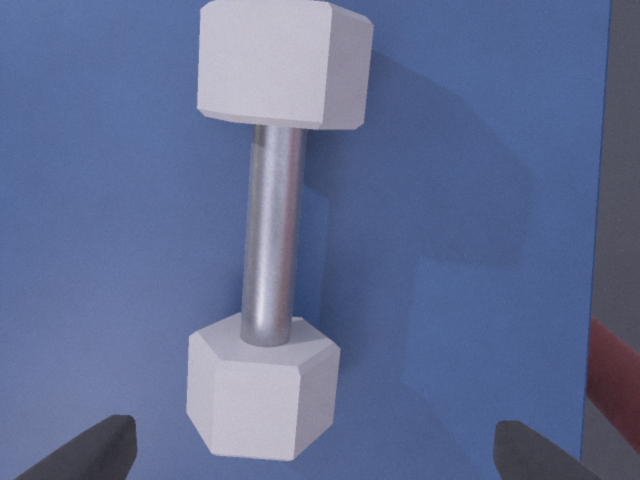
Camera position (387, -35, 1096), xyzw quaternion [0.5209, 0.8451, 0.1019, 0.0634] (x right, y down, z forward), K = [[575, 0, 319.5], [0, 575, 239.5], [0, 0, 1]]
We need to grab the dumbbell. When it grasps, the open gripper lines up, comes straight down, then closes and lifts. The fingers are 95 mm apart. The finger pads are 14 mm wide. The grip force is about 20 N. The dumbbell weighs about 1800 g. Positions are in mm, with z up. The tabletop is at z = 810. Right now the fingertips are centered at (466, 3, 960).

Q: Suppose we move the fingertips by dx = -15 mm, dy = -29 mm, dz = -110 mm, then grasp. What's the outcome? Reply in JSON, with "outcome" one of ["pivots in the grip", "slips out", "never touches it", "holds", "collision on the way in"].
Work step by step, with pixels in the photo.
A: Open fingertips: (166, 239) and (382, 242)
Their height above the table: 40 mm
Way in: clear.
The fingers overlap it by 3 mm from their tips.
They meet a corner or a slope.
That's too steep for friction to hold.
Answer: {"outcome": "slips out"}

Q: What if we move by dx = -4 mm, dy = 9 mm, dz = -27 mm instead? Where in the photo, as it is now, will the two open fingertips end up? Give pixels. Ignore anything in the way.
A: (196, 386) and (500, 390)
